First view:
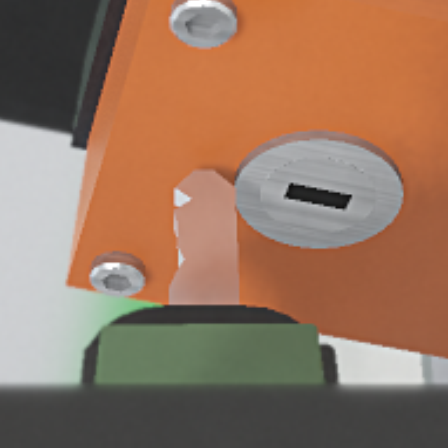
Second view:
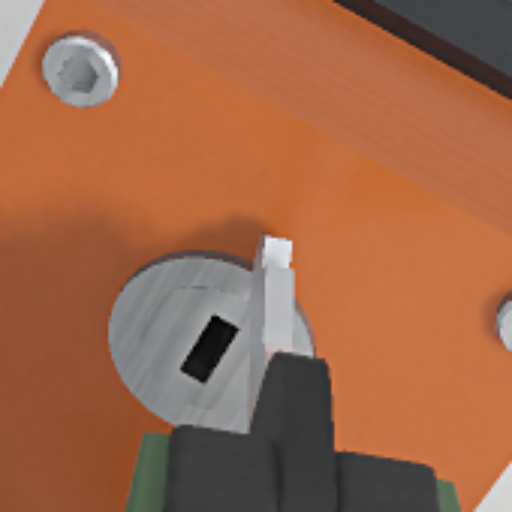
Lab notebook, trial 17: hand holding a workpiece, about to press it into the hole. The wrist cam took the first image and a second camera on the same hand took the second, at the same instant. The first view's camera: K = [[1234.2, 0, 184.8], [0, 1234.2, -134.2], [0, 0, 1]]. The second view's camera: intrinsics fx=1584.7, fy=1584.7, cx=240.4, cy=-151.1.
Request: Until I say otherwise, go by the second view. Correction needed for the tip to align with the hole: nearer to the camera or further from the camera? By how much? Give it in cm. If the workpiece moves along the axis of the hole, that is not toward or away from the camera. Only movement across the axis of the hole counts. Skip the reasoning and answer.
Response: further, 1.26 cm
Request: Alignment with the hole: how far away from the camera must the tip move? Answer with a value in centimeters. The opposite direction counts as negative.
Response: 1.26
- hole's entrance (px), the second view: (209, 349)
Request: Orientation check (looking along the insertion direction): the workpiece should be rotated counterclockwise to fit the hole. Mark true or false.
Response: False
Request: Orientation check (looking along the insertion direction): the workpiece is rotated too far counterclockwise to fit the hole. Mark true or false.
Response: True
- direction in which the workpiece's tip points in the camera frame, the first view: [0.01, -0.41, 0.91]
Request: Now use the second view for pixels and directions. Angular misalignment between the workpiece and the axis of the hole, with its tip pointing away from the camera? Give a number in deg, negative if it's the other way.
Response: -1.9
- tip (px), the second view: (271, 245)
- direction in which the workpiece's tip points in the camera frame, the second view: [0.01, -0.41, 0.91]
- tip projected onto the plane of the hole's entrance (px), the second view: (272, 242)
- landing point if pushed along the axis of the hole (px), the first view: (204, 174)
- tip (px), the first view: (203, 177)
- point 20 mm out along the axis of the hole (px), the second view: (148, 510)
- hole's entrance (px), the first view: (318, 196)
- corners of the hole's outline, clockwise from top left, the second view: (213, 313), (240, 328), (205, 384), (179, 369)
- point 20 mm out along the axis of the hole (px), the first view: (323, 365)
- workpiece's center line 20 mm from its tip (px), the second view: (272, 421)
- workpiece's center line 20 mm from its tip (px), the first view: (204, 315)
